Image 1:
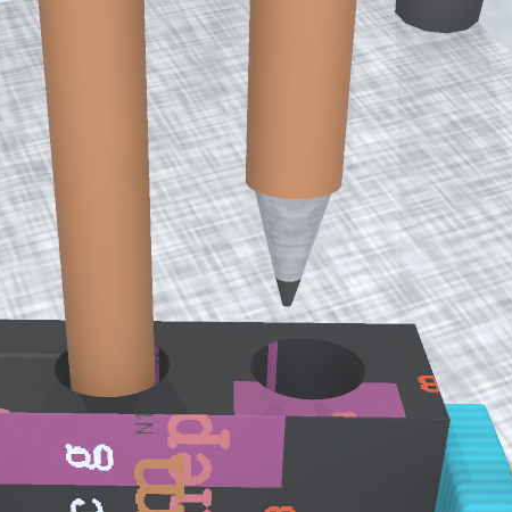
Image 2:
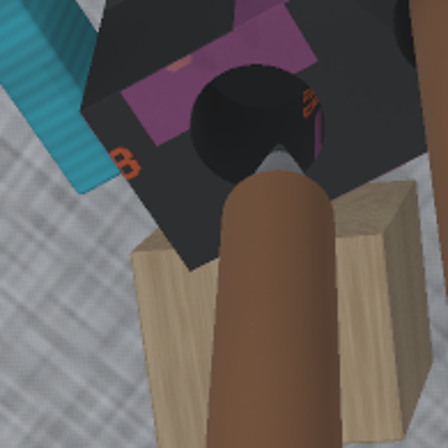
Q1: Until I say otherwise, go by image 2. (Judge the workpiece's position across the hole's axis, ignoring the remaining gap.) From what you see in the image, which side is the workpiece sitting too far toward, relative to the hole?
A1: The right
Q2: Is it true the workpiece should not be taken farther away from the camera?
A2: No
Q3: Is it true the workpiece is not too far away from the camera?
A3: Yes
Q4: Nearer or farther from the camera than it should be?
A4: nearer
